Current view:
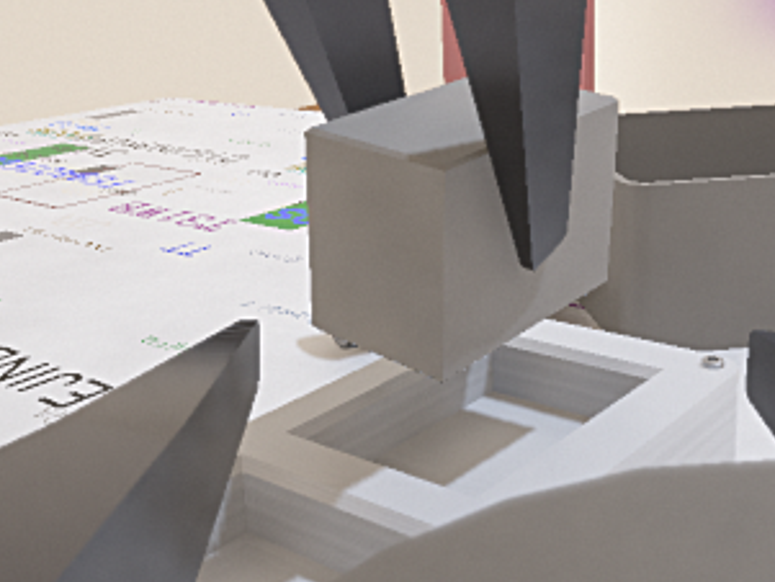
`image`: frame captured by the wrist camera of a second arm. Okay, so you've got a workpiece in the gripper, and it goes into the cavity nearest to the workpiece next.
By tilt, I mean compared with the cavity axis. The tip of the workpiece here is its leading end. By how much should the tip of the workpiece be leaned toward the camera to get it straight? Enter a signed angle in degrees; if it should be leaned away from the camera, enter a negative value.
7.6°

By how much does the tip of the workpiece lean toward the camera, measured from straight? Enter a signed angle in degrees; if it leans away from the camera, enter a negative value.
-7.6°

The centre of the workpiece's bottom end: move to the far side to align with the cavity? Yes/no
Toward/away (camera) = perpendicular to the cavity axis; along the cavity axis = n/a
No

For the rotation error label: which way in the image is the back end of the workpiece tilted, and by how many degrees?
Right, 2.6°

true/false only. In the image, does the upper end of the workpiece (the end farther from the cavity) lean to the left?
false

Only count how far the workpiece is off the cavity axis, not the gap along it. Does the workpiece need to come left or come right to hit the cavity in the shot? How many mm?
Right, 3 mm

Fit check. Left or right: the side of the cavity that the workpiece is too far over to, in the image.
Left
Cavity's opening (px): (484, 399)
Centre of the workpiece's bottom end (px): (465, 306)
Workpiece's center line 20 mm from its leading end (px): (467, 211)
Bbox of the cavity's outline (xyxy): [300, 333, 650, 489]
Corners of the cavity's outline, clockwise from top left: (300, 431), (491, 333), (650, 370), (473, 489)
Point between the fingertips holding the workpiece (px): (470, 232)
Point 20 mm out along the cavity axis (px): (481, 300)
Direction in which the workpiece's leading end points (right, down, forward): [0.00, 0.93, 0.37]
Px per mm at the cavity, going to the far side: 2.1
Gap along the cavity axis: 17 mm
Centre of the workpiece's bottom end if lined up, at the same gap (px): (481, 318)
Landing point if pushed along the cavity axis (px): (468, 384)
